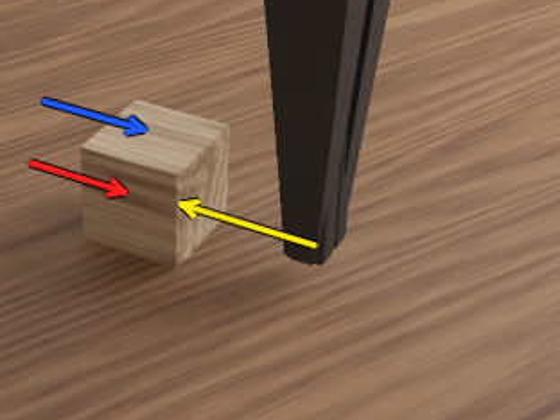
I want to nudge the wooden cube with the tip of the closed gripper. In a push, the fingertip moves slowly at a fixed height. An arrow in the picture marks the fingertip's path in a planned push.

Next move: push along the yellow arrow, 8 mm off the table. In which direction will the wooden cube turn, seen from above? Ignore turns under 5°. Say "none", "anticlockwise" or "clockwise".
none
